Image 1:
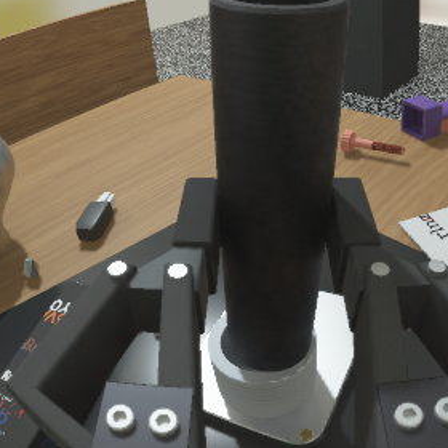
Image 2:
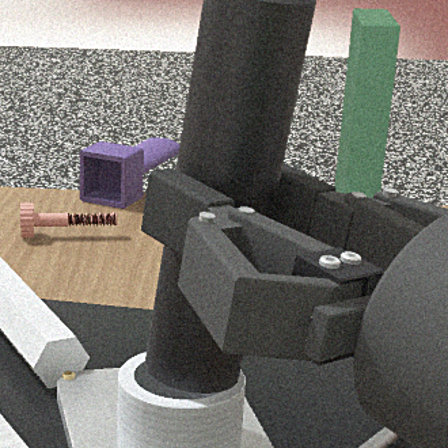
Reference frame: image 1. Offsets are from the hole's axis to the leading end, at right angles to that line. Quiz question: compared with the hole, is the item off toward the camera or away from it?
Toward it

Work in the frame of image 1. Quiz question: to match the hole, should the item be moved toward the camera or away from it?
Away from it

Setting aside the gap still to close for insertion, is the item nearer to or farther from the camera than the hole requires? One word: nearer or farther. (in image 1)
nearer

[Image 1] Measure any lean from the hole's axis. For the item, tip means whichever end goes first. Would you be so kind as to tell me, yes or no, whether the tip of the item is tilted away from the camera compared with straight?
Yes

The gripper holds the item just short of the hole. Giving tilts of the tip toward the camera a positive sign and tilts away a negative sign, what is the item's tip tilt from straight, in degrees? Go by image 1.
-4.9°

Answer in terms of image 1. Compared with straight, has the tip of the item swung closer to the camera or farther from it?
farther

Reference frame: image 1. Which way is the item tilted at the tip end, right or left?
Left

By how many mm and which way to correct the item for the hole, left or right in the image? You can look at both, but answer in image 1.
3 mm left
